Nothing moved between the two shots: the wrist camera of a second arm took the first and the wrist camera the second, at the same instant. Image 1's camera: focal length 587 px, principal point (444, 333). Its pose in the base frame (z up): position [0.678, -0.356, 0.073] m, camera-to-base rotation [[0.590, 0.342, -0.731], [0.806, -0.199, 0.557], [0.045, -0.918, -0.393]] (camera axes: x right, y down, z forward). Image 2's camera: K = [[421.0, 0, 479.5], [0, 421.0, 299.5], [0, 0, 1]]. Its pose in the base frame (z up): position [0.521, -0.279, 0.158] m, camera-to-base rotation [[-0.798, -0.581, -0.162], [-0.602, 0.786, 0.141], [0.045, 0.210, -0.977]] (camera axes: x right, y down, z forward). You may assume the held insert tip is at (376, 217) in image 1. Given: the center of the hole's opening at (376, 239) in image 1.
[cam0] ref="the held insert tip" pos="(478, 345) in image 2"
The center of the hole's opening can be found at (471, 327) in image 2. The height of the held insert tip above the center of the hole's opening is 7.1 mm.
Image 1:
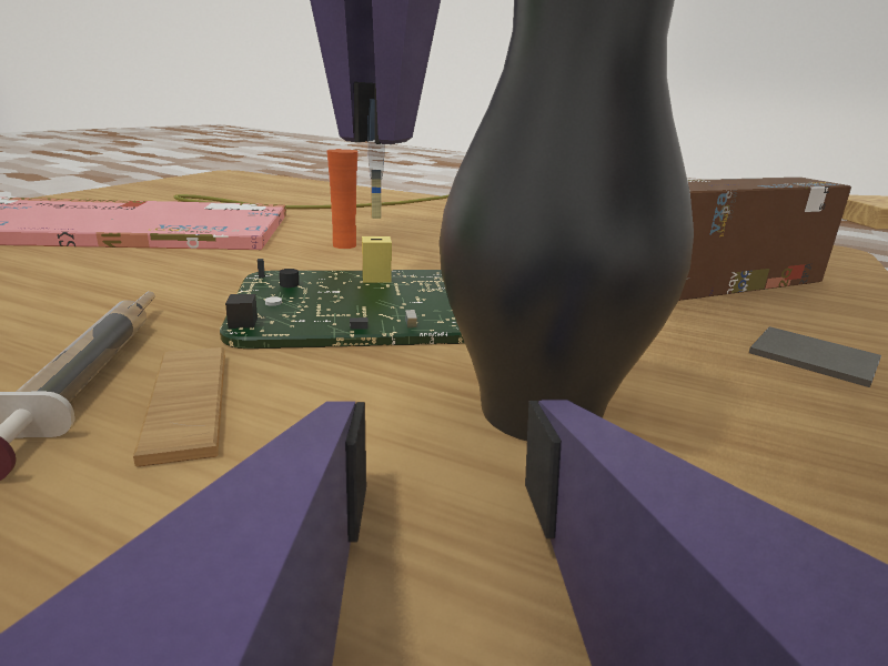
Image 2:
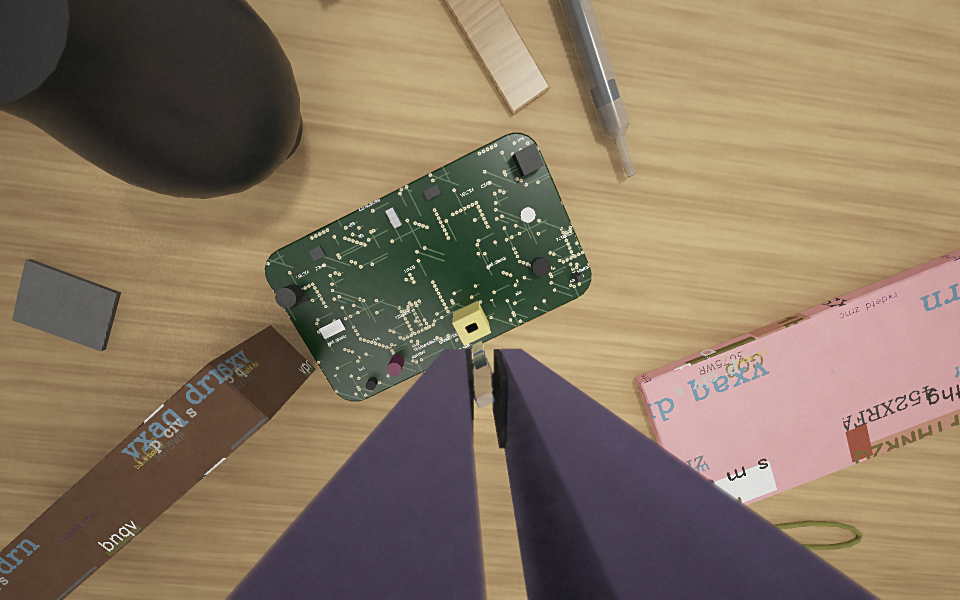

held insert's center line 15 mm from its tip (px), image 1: (376, 176)
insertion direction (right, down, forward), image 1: [-0.04, 0.92, 0.39]
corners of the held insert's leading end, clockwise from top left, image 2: (471, 345), (481, 340), (484, 346), (474, 350)
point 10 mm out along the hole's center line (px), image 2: (472, 336)
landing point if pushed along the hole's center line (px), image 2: (477, 339)
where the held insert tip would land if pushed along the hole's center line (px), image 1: (376, 236)

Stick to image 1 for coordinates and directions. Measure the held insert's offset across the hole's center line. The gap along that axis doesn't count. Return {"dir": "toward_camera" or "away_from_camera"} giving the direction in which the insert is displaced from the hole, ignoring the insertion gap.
{"dir": "away_from_camera"}

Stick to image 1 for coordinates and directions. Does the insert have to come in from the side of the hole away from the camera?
Yes

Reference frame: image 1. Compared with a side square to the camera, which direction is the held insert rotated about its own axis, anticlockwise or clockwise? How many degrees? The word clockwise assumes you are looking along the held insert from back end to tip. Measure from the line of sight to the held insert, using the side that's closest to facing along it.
Unclear from this view: somewhere between 34° clockwise and 20° anticlockwise. I'd look again from closer, or from another side.

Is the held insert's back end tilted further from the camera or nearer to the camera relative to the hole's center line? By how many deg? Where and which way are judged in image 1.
0°

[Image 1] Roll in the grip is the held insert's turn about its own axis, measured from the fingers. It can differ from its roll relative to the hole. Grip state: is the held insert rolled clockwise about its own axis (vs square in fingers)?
no

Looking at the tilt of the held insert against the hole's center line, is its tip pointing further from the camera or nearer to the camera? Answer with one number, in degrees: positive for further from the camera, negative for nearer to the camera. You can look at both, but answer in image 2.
0
